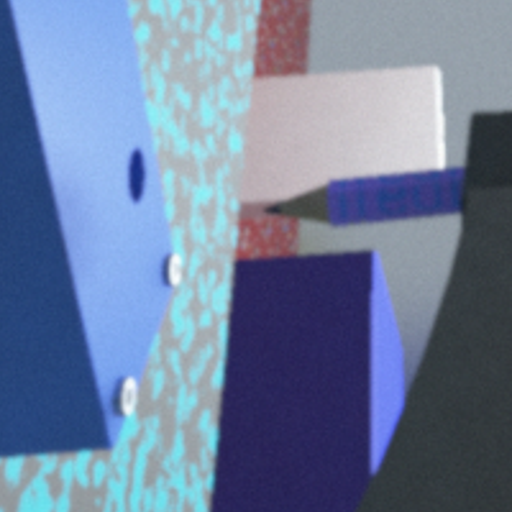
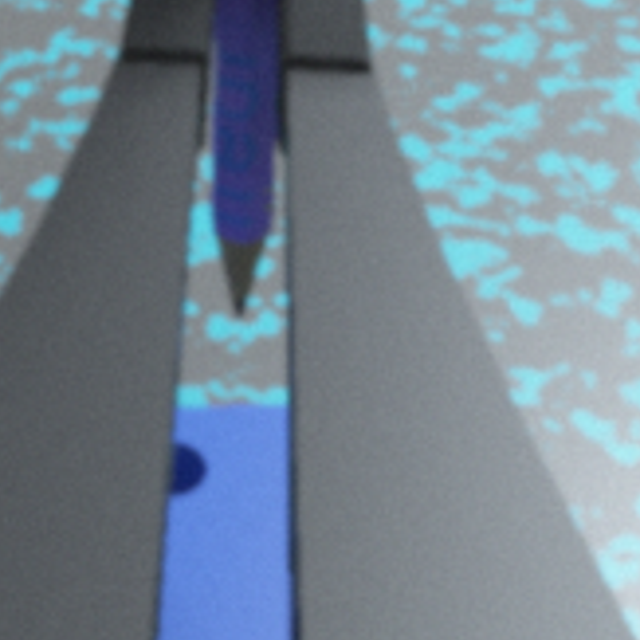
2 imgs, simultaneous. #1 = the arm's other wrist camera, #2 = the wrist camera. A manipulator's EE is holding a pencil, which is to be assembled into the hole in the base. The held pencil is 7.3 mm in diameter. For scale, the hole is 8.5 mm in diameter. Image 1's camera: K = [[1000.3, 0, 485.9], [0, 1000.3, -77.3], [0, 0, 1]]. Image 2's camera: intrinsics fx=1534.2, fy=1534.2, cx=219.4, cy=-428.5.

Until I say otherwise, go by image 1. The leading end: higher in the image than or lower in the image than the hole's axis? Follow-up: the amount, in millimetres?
lower, 7 mm
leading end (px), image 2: (239, 316)
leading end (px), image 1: (264, 210)

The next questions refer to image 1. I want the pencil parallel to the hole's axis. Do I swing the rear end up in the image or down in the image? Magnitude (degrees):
down, 2°

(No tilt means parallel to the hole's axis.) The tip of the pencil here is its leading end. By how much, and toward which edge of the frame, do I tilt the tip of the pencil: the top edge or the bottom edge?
2° toward the top edge
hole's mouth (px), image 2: (168, 468)
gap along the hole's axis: 19 mm
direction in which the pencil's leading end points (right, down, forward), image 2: [-0.02, 0.99, 0.12]
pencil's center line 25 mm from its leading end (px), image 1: (424, 193)
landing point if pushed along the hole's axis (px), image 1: (140, 219)
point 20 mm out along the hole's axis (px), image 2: (175, 298)
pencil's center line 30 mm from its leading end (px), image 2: (245, 45)

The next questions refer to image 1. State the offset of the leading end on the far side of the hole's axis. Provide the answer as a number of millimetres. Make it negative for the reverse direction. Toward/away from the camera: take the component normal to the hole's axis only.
+2
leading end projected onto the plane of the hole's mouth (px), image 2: (232, 478)
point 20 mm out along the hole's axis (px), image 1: (266, 166)
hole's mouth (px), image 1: (136, 175)

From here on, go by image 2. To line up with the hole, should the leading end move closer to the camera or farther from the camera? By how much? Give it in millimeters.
farther, 1 mm
